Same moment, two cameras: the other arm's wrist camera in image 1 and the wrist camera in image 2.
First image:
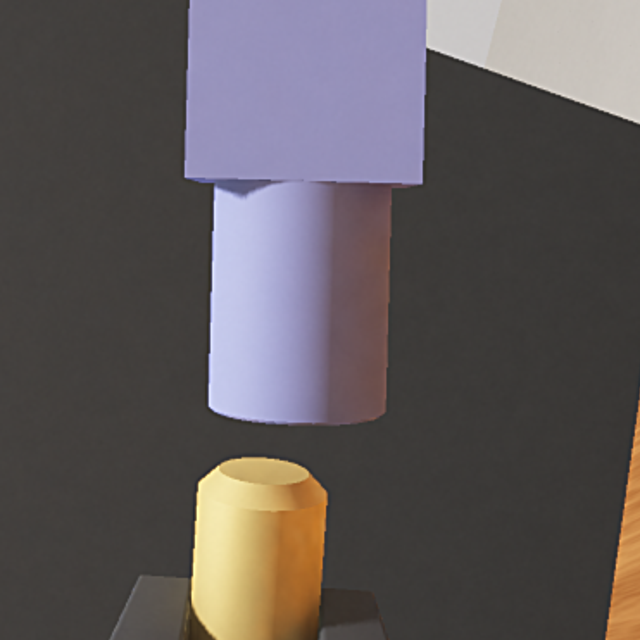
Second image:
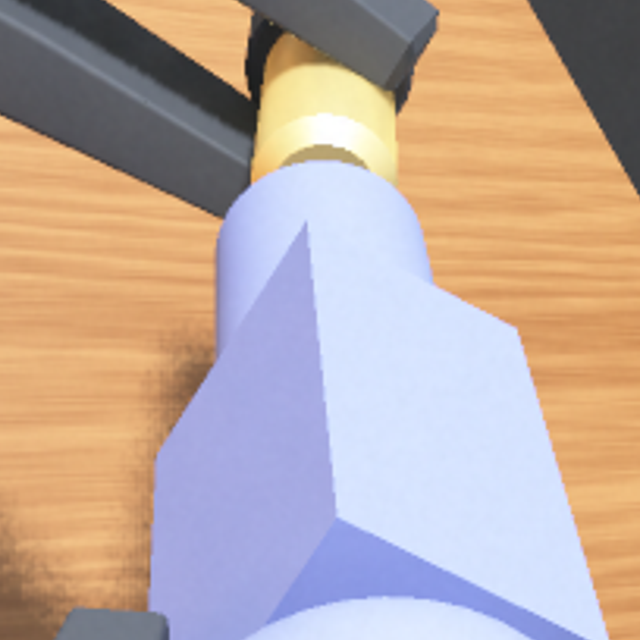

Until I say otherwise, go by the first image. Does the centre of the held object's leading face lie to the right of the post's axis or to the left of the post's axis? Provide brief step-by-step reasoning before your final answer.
Leading end at (296,409), post at (263,470)
Gap along the axis ≈ 6.4 mm
Pushed straight on, it lands at (292,468)
Its miss has a component of 28.8 px to the right
Scale that way ≈ 9.55 px/mm
Offset = 28.8 / 9.55 = 3.0 mm
Answer: Right
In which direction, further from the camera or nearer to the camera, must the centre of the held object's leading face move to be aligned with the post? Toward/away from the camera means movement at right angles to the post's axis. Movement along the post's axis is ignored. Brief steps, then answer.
The first image: leading end at (296,409), post at (263,470)
The second image: leading end at (319,256), post at (323,191)
Let g be the gap along the axis, d the offset away from the first image's camera, and s the offset to the right in the first image
s ≈ 3.0 mm
In the first image it looks 6.5 mm out along the axis: 0.96 g + 0.28 d = 6.5
In the second image it looks -0.1 mm across the axis (right is positive): 0.88 d - 0.47 s = -0.1
Solving: g = 6.3 mm, d = 1.5 mm
Answer: Nearer
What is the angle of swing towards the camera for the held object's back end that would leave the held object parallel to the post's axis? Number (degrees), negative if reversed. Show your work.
If it were straight, the held object would be seen about 77° from end-on
It's seen about 80° from end-on
Its back end leans 80 - 77 = 3° further from the camera, so its leading end points nearer to the camera
Answer: 3
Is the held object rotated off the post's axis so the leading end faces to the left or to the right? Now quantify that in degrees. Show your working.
Leading end at (296,409)
30 mm back along its center line: (304,124)
If it were straight, that would be at (315,123)
The difference has a component of 10.7 px to the left
At about 9.57 px/mm, that's 10.7 / 9.57 = 1.1 mm
Its back end leans asin(1.1 / 30) = 2° that way, so its leading end points to the right
Answer: 2 degrees right
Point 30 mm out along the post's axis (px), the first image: (282,183)
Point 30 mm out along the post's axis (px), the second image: (316,353)
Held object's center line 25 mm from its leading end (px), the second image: (336,400)
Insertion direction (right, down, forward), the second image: [0.03, -0.32, 0.95]
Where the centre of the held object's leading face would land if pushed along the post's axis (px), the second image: (321,225)
